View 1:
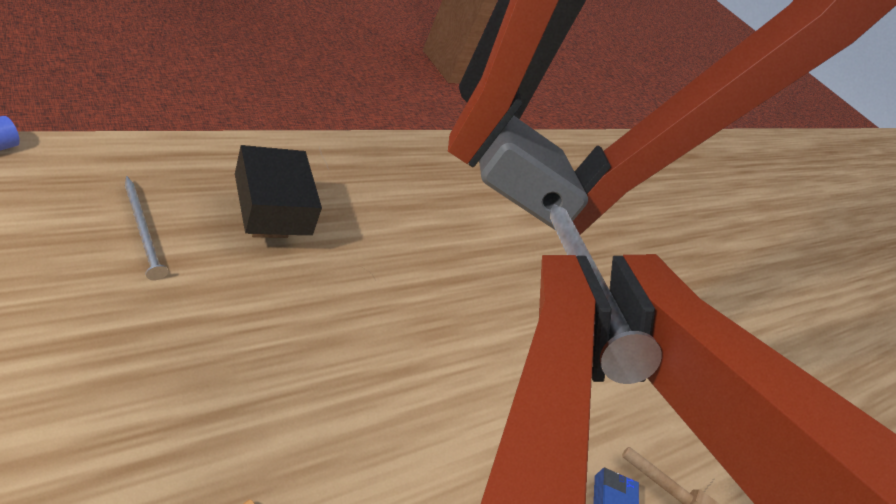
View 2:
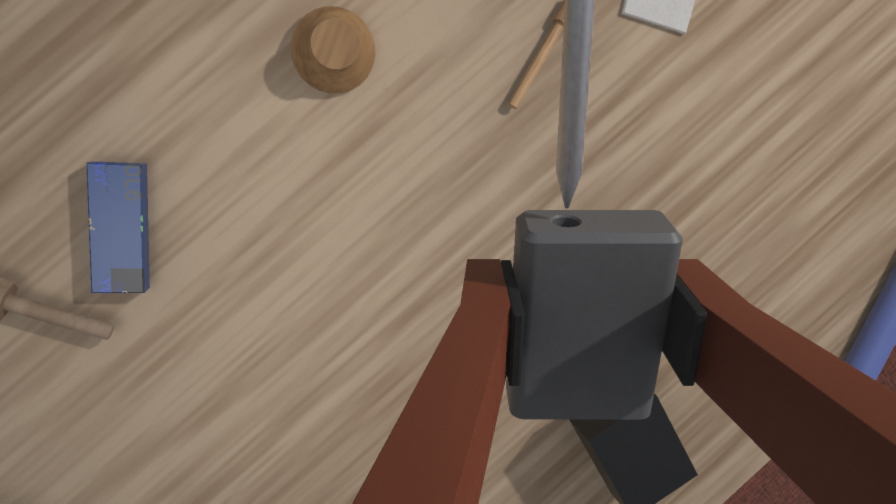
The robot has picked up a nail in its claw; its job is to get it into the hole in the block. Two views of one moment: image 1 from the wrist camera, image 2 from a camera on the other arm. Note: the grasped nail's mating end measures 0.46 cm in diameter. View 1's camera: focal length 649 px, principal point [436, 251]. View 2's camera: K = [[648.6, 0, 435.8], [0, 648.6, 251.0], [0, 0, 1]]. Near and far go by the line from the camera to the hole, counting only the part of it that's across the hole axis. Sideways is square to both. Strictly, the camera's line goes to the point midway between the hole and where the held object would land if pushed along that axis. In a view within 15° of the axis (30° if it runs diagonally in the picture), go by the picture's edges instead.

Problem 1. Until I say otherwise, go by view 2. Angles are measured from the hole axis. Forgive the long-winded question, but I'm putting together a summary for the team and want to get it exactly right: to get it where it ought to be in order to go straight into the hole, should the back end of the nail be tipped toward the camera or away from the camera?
Away

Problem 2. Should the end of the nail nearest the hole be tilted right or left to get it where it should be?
left

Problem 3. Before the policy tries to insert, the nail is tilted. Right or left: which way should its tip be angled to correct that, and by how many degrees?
Left, 2 degrees

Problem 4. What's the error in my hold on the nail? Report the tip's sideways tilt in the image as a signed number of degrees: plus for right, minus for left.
2°
